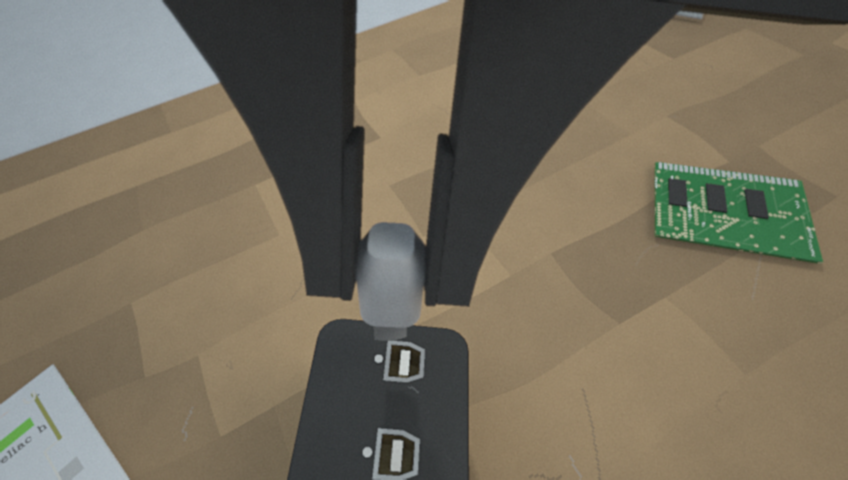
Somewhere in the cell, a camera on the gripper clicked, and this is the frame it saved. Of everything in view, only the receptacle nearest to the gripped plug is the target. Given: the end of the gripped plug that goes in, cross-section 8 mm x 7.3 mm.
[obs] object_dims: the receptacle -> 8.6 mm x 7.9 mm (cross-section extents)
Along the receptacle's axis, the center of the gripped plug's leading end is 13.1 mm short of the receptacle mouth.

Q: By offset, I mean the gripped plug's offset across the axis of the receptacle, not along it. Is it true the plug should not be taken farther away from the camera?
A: Yes
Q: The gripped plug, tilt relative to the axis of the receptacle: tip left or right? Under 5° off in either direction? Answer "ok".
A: ok
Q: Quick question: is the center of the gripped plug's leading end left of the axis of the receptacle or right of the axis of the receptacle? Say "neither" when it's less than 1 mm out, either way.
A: left
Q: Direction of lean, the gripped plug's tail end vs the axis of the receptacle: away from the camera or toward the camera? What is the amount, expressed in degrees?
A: away, 1°
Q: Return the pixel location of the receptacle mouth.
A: [404, 361]
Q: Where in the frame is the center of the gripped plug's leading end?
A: [391, 325]
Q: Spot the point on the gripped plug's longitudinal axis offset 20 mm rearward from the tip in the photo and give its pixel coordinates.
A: [391, 281]
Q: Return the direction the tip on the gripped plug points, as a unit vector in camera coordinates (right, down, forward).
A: [-0.06, 0.60, 0.80]
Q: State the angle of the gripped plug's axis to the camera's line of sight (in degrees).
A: 26°
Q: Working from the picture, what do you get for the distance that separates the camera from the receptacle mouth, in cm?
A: 11.8 cm
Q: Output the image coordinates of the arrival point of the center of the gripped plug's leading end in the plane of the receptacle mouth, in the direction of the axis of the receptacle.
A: [389, 346]
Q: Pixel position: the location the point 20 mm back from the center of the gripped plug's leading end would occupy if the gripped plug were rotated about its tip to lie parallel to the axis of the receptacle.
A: [394, 283]
